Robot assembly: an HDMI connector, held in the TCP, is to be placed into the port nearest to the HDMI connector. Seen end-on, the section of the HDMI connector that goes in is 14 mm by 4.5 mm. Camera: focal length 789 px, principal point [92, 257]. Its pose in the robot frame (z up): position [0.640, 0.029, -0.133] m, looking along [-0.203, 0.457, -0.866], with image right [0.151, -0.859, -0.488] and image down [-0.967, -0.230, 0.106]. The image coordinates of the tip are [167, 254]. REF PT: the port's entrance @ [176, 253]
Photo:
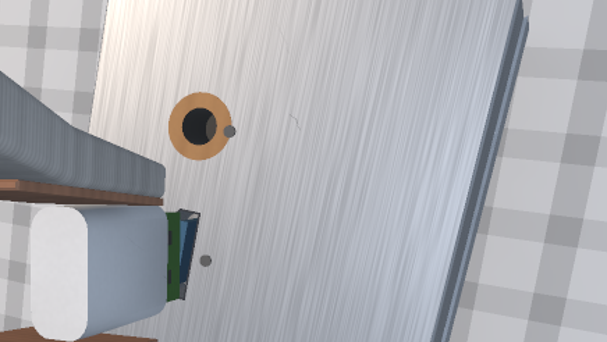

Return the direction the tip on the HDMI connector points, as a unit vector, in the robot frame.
[-0.03, -0.01, -1.00]

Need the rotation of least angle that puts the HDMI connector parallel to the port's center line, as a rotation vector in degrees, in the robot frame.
[1, -2, 0]

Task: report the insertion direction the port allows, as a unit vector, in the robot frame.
[0.00, 0.00, -1.00]

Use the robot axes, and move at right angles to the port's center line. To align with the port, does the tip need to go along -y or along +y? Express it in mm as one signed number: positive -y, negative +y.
-1.7

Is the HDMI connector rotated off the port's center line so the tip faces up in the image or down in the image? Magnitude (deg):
down, 2°

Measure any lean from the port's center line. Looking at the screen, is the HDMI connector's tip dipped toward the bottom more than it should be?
Yes

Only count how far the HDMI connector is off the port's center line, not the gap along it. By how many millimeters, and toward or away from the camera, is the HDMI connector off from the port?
2.0 mm toward the camera.

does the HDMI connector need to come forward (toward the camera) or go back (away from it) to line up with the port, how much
back, 2.0 mm

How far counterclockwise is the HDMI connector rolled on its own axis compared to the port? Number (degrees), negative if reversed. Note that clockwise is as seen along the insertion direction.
11

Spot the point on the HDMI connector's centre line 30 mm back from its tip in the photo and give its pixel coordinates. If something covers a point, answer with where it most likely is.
[71, 271]

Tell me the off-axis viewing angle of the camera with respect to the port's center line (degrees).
24°

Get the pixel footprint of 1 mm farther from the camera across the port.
5.3

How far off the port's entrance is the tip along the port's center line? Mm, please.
8.1 mm

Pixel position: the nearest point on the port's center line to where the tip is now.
[157, 258]

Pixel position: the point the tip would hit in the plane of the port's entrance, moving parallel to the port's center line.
[186, 250]

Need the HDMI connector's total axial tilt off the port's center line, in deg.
2°
